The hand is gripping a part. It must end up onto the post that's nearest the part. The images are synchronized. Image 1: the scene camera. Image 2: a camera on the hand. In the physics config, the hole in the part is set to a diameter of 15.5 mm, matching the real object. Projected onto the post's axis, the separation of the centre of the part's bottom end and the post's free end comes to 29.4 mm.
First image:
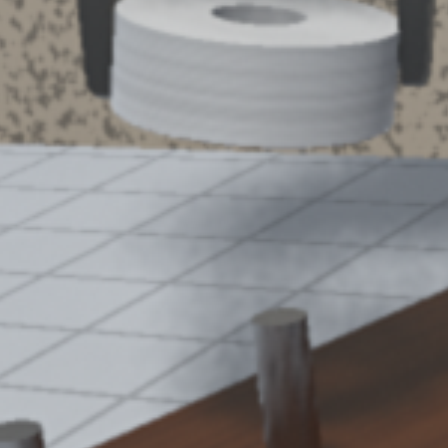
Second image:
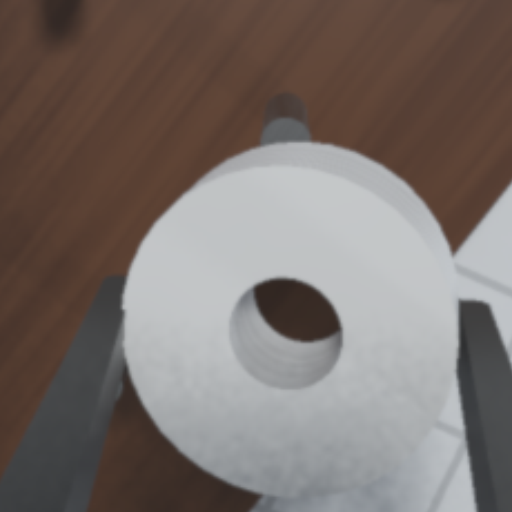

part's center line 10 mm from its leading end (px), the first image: (256, 52)
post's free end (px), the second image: (285, 142)
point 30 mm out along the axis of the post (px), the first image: (258, 131)
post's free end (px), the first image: (279, 316)
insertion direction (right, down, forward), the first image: [0.10, 0.97, 0.23]

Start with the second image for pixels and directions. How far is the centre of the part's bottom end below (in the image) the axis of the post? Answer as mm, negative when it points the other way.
17

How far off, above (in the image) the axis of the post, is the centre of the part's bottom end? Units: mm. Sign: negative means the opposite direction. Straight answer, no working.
-17
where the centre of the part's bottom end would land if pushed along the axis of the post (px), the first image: (272, 286)

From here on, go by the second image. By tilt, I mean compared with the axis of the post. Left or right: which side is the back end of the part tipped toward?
Left

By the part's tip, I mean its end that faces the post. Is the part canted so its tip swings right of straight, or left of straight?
Right
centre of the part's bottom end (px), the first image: (252, 112)
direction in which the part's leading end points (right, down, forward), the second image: [0.16, -0.08, 0.98]
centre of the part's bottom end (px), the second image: (303, 292)
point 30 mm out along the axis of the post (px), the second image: (285, 184)
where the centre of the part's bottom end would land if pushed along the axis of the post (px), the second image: (300, 234)
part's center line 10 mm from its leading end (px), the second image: (292, 317)
